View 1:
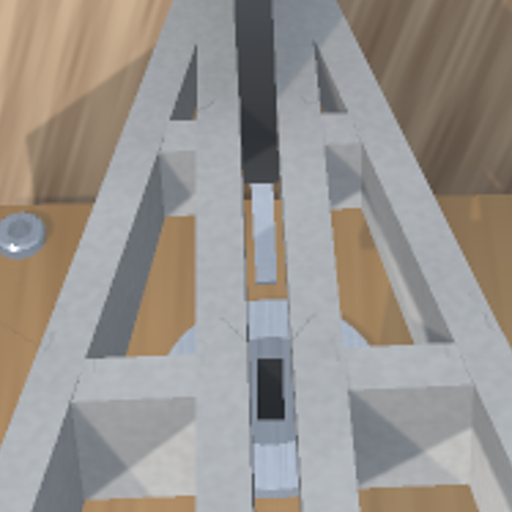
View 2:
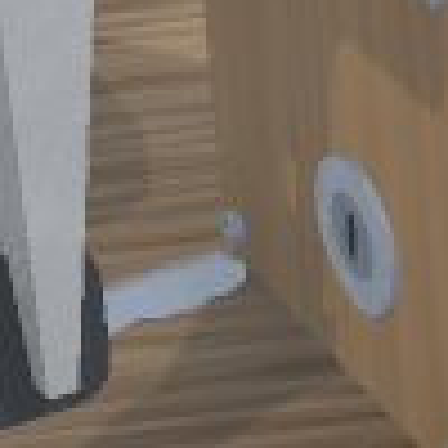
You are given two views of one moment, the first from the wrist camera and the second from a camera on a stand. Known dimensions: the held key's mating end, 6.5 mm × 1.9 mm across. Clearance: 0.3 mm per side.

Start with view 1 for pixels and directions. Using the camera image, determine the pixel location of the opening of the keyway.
[270, 389]
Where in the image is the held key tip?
[266, 276]
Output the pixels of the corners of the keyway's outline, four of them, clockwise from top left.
[257, 359], [283, 358], [284, 420], [257, 421]
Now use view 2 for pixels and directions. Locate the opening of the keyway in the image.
[351, 235]
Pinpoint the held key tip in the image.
[243, 268]
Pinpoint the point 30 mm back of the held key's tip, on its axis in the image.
[30, 334]
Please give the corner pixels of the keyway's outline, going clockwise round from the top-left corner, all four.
[346, 208], [354, 217], [357, 263], [349, 254]
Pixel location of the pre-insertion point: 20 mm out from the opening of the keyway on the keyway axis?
[214, 279]
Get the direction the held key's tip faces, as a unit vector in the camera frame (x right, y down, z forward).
[0.86, -0.30, 0.42]
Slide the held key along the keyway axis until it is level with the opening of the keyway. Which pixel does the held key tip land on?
[351, 234]
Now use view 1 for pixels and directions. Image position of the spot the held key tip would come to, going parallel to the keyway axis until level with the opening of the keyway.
[271, 391]
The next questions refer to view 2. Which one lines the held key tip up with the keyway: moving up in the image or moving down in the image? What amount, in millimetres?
down, 0.2 mm
